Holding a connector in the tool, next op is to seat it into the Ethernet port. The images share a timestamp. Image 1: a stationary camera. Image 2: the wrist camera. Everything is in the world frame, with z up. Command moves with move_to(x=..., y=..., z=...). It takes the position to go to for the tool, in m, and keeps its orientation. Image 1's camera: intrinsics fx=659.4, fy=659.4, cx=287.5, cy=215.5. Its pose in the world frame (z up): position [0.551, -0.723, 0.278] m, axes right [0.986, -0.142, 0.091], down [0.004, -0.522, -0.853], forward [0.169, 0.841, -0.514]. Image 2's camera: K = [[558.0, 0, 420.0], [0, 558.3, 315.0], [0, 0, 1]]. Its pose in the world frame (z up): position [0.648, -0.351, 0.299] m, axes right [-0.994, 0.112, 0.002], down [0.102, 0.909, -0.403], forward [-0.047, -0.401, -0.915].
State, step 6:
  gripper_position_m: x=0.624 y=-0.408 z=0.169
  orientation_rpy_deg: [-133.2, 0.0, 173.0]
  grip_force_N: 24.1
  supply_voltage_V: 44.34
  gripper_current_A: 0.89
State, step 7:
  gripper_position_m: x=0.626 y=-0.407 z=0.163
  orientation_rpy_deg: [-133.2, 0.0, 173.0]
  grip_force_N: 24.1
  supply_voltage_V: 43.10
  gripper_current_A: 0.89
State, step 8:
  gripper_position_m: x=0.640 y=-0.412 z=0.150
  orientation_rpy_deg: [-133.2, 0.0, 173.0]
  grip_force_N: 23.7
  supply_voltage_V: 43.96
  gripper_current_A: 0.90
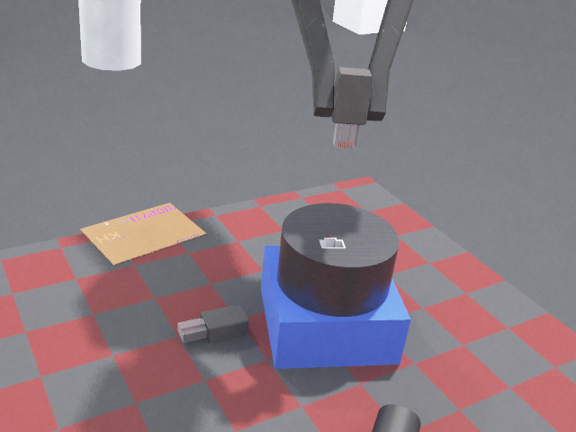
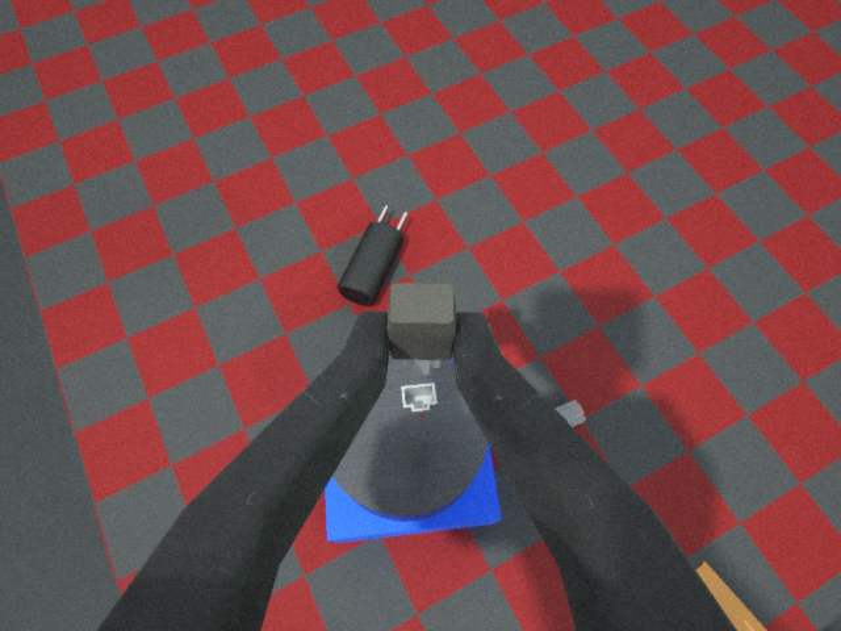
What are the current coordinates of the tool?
x=0.640 y=-0.412 z=0.150
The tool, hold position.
move_to(x=0.640, y=-0.412, z=0.150)
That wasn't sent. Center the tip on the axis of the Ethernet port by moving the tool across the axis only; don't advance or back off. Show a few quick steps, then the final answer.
Now at x=0.640 y=-0.412 z=0.150
Move by x=0.000 y=-0.005 z=0.000
x: 0.640 + 0.000 = 0.640
y: -0.412 - 0.005 = -0.417
z: 0.150 + 0.000 = 0.150
Final answer: move_to(x=0.640, y=-0.417, z=0.150)
